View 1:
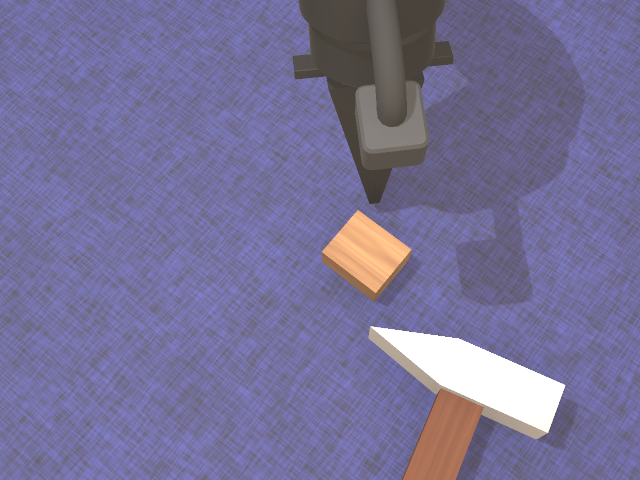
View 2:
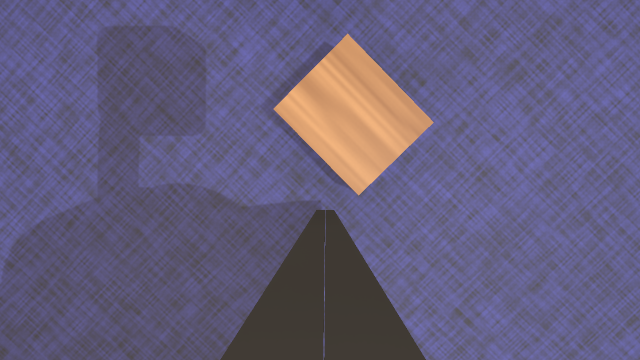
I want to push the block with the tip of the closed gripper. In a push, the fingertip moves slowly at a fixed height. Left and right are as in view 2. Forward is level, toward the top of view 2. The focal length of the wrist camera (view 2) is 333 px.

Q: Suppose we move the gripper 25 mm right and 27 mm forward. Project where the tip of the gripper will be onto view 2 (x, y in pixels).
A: [391, 148]

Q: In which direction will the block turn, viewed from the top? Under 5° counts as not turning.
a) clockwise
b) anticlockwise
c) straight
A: b

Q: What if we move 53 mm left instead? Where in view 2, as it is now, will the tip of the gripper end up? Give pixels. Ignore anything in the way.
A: [186, 220]

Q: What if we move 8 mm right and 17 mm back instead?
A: [345, 265]
